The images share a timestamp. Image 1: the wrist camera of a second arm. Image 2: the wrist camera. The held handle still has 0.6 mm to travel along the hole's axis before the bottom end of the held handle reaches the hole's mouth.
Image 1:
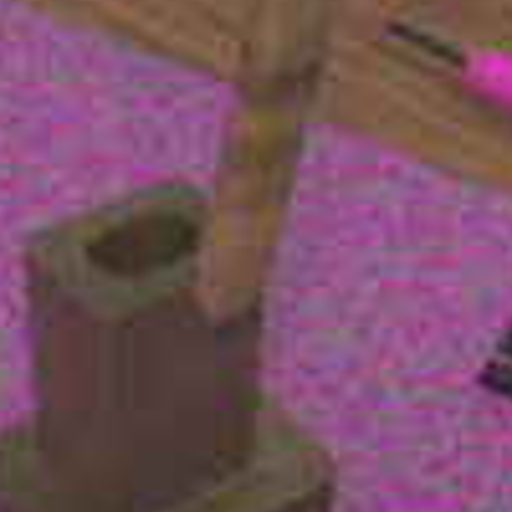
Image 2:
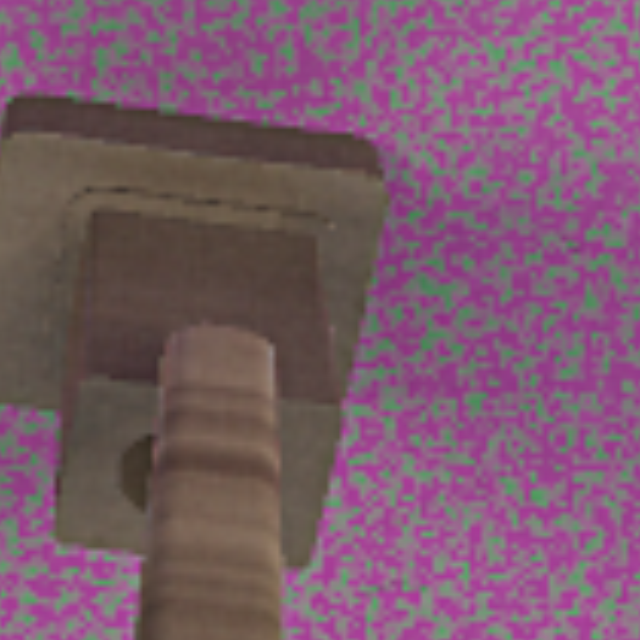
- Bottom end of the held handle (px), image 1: (226, 306)
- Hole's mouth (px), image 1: (145, 243)
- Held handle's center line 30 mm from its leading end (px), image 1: (275, 86)
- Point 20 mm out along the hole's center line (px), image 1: (146, 98)
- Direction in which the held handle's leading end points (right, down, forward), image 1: [-0.19, 0.69, 0.70]
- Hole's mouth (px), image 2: (197, 477)
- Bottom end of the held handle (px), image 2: (220, 341)
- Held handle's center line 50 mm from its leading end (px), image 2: (210, 600)
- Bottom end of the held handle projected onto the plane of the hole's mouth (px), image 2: (220, 337)
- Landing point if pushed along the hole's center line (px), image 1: (225, 311)
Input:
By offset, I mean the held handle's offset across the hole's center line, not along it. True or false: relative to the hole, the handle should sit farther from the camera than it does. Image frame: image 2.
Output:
True
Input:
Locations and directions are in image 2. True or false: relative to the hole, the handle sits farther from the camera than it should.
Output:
False
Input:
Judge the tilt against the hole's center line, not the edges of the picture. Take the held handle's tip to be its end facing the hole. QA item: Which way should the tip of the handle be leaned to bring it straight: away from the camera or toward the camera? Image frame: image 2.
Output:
The tip should be leaned 7° toward the camera.
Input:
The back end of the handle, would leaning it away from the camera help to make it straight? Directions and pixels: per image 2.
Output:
Yes
